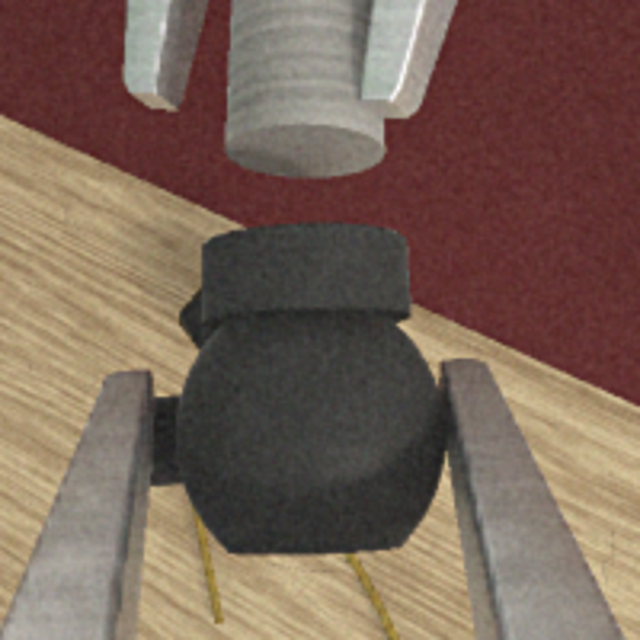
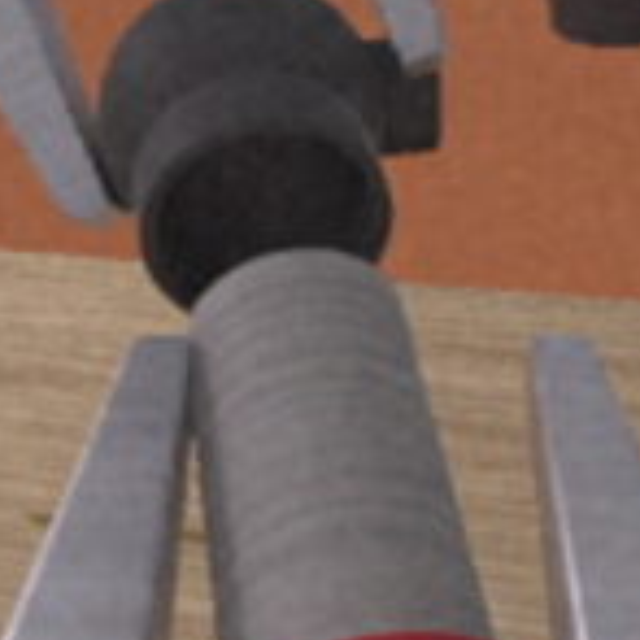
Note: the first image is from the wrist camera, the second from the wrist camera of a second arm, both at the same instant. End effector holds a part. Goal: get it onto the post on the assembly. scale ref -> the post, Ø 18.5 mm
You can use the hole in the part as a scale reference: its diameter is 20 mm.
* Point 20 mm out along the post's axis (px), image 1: [302, 325]
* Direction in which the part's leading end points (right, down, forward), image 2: [0.18, 0.45, -0.87]
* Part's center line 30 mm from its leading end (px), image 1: [314, 533]
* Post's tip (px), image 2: [295, 334]
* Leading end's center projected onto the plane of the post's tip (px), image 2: [284, 318]
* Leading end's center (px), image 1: [303, 242]
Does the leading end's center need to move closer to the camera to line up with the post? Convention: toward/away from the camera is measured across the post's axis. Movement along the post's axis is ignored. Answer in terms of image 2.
No
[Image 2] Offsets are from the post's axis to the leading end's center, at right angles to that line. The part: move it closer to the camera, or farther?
Farther
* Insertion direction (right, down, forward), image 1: [0.02, -0.91, 0.41]
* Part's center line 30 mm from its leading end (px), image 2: [229, 65]
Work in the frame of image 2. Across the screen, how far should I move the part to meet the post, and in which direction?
0.6 mm to the right
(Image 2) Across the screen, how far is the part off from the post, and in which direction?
0.6 mm to the left
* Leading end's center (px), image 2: [268, 229]
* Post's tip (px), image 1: [304, 152]
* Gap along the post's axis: 11.3 mm
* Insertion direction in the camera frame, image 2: [0.17, 0.54, -0.83]
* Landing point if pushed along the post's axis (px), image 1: [305, 146]
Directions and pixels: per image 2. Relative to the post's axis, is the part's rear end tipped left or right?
Left
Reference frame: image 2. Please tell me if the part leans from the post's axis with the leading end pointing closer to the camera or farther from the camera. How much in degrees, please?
Closer, 6°
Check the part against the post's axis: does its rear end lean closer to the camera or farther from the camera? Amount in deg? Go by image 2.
Farther, 6°
